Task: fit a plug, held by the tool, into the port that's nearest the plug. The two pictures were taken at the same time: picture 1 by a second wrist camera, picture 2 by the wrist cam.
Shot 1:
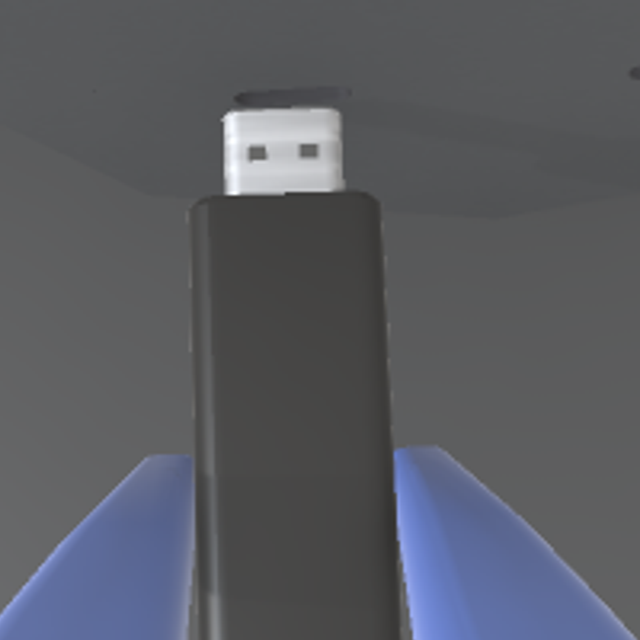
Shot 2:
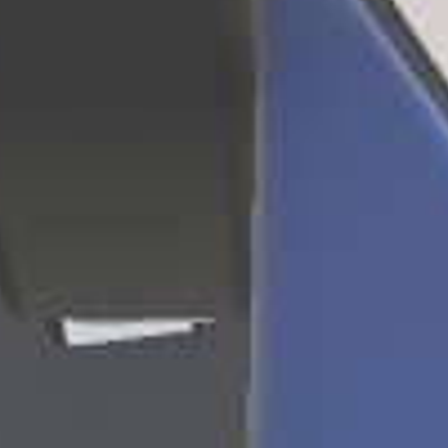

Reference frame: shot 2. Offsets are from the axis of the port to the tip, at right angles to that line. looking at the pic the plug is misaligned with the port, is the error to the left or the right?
to the right

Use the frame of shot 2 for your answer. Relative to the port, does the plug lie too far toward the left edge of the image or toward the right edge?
It lies too far toward the right edge.

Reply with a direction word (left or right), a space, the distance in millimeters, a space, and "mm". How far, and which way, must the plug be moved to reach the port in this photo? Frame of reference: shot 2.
left 0.9 mm

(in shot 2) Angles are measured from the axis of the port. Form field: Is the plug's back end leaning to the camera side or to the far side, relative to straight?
The back end leans 3.1° to the far side.

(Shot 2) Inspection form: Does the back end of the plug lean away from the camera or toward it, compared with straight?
The back end leans 3.1° away from the camera.

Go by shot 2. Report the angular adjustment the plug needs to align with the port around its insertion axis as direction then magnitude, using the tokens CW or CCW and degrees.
CCW 7.5

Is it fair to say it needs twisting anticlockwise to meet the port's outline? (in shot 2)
Yes
